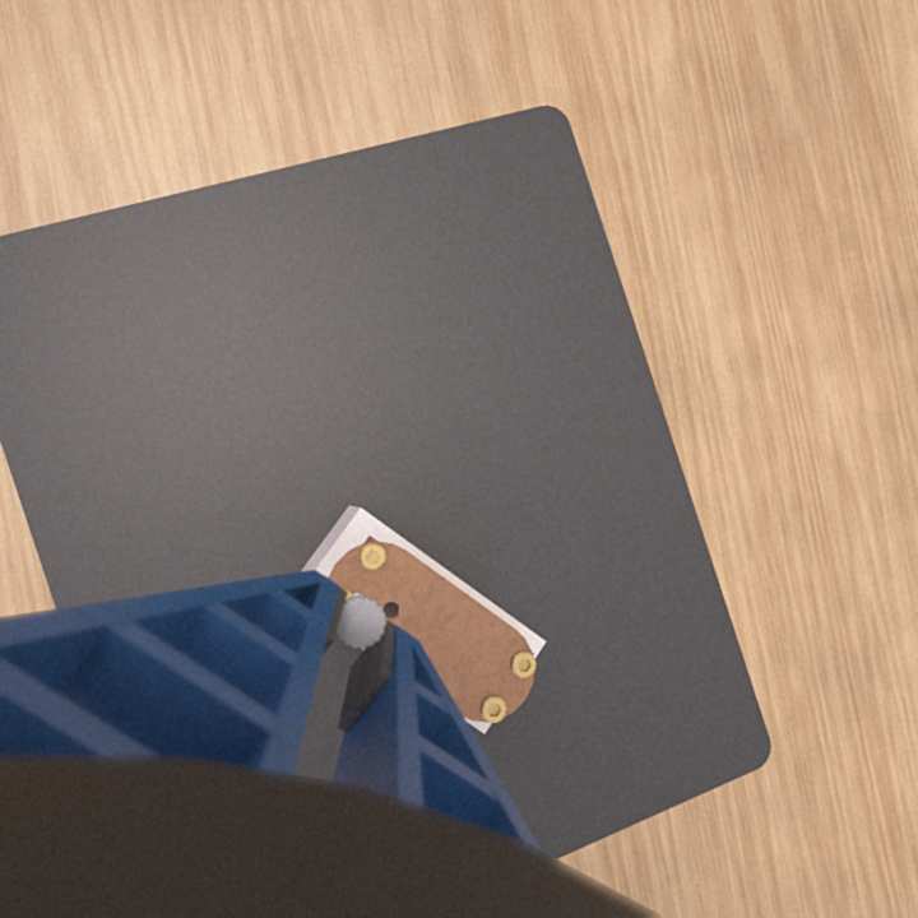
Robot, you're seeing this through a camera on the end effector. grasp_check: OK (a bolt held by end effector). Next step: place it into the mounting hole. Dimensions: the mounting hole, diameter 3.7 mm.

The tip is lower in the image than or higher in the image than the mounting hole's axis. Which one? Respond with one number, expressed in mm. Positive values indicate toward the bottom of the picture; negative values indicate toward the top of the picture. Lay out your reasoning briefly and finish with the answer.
Tip at (356, 601), mounting hole at (391, 610)
Gap along the axis ≈ 36.0 mm
Pushed straight in, it lands at (348, 580)
Its miss has a component of 30.8 px toward the top of the picture
Scale that way ≈ 4.53 px/mm
Offset = 30.8 / 4.53 = 6.8 mm
Final answer: -6.8
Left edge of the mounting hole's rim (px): (383, 610)
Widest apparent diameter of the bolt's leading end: 17 px
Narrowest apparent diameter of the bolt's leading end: 16 px
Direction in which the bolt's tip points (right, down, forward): [-0.15, 0.07, 0.99]
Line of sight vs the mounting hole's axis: 10 deg
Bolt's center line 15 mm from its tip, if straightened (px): (361, 614)
